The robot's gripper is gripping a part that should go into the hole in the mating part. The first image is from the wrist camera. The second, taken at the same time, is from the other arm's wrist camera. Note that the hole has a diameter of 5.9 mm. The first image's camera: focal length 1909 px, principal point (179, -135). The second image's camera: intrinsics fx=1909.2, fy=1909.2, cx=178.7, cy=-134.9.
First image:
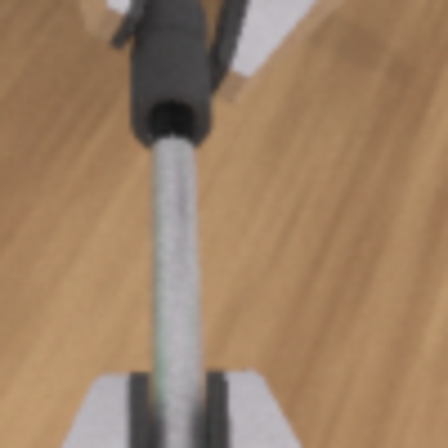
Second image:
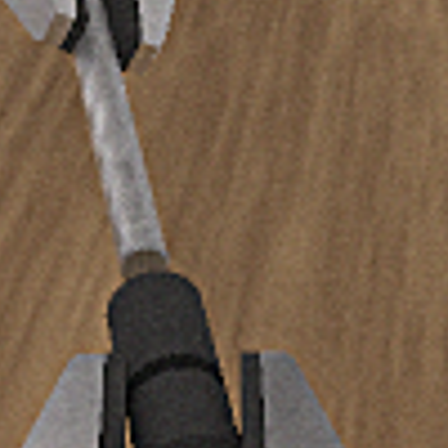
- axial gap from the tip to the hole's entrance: 6.2 mm
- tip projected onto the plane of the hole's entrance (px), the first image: (171, 123)
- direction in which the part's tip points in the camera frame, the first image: [-0.02, -0.43, 0.90]
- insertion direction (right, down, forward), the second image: [0.16, 0.43, -0.89]
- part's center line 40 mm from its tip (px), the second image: (93, 51)
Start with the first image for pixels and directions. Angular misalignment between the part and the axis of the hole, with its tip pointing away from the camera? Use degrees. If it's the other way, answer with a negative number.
0
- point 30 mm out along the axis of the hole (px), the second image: (112, 130)
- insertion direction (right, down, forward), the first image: [-0.02, -0.43, 0.90]
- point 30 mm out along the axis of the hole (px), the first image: (175, 296)
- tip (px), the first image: (172, 155)
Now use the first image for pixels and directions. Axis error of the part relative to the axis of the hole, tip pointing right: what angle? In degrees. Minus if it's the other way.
0
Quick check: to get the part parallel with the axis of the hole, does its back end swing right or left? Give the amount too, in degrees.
0°
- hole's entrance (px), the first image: (171, 123)
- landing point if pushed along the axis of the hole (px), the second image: (153, 307)
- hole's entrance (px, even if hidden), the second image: (153, 307)
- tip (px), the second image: (144, 266)
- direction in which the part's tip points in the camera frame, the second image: [0.16, 0.43, -0.89]
